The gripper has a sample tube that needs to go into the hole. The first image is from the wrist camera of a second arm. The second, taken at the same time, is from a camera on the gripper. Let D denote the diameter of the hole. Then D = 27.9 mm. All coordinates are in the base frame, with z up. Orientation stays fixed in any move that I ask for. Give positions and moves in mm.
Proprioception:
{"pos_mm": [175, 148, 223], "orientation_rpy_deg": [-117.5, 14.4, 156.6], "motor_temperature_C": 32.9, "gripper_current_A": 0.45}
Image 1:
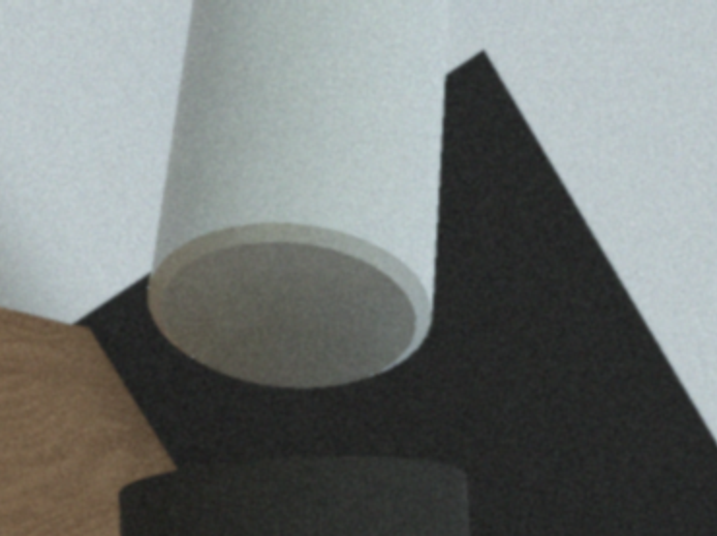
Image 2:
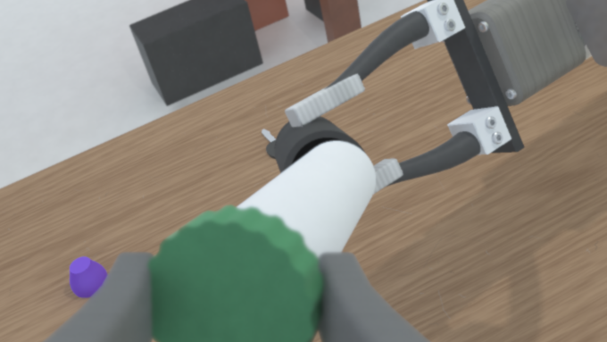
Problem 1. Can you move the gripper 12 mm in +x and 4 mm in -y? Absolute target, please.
[187, 144, 223]
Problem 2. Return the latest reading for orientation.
[-117.5, 14.4, 156.6]
